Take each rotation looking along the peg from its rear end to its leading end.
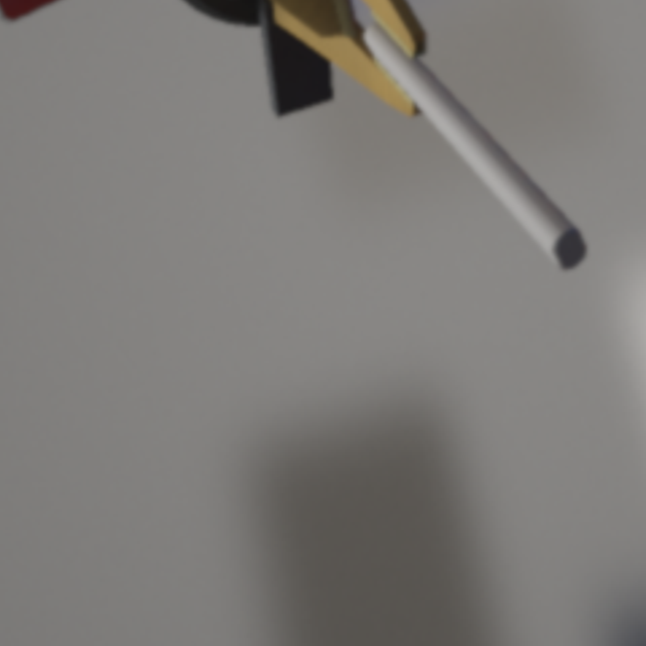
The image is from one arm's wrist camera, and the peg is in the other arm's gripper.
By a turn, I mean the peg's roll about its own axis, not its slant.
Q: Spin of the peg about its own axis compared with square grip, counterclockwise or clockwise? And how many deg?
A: clockwise, 24°

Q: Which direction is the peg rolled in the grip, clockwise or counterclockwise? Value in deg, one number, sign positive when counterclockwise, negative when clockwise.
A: -24
